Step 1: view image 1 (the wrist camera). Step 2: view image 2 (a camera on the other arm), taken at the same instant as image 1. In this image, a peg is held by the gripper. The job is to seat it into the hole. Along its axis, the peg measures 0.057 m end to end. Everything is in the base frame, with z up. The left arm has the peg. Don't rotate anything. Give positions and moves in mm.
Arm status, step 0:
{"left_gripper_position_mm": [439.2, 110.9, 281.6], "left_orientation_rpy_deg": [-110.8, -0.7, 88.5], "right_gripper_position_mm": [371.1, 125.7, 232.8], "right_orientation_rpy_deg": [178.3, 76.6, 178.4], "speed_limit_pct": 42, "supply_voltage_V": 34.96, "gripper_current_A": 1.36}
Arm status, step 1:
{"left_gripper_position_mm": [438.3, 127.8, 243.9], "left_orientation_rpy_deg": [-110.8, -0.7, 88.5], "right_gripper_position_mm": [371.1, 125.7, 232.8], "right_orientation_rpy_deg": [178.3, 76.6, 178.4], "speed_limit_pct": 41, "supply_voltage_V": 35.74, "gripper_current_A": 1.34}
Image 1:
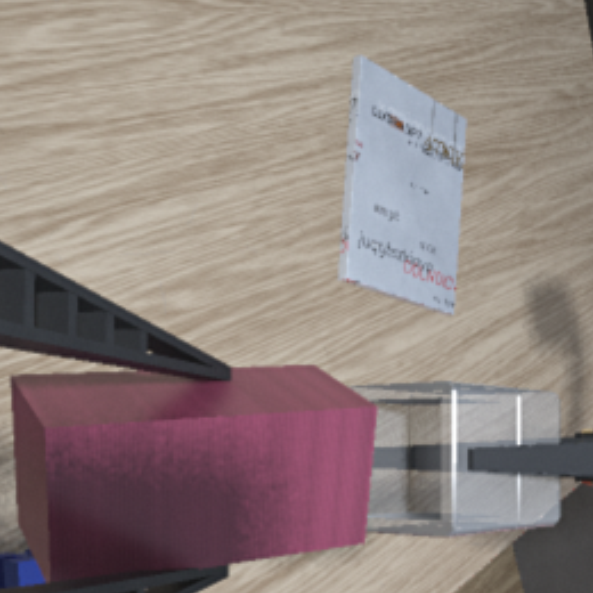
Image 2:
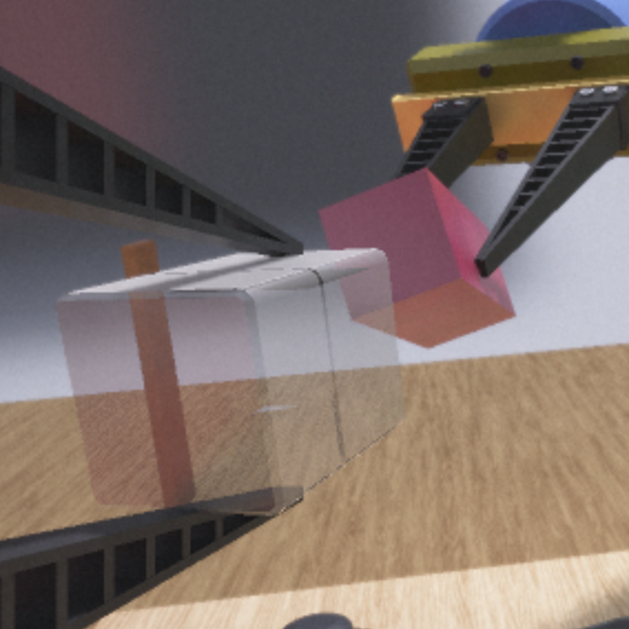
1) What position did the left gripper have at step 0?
[439.2, 110.9, 281.6]
